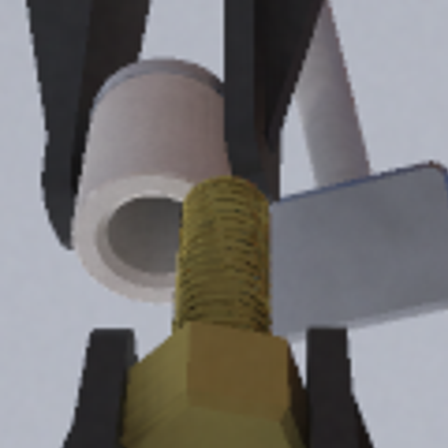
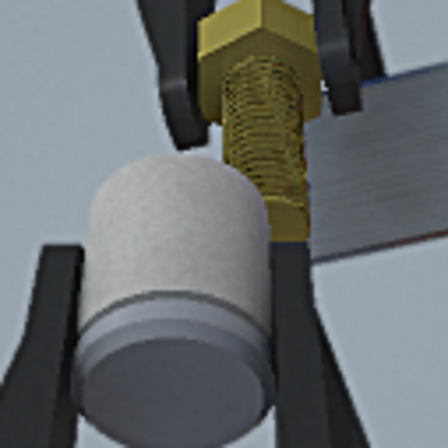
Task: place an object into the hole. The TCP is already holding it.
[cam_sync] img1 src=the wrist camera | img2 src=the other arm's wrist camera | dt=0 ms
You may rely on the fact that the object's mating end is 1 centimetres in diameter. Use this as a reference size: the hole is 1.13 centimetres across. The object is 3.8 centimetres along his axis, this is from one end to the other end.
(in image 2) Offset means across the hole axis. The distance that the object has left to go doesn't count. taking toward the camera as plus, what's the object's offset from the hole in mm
-3.4 mm
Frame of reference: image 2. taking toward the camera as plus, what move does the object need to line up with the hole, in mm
+3.4 mm
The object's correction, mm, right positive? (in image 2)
-9.5 mm
